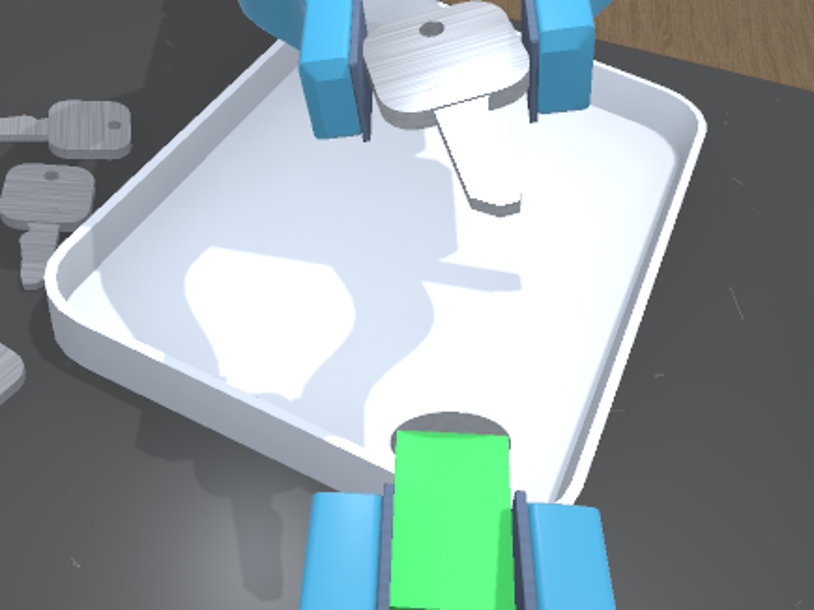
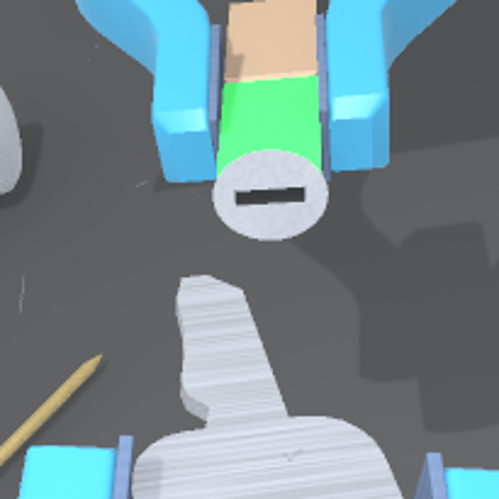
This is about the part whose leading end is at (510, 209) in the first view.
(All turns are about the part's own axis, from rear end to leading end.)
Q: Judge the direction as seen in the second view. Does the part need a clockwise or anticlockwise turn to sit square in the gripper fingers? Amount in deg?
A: 0°
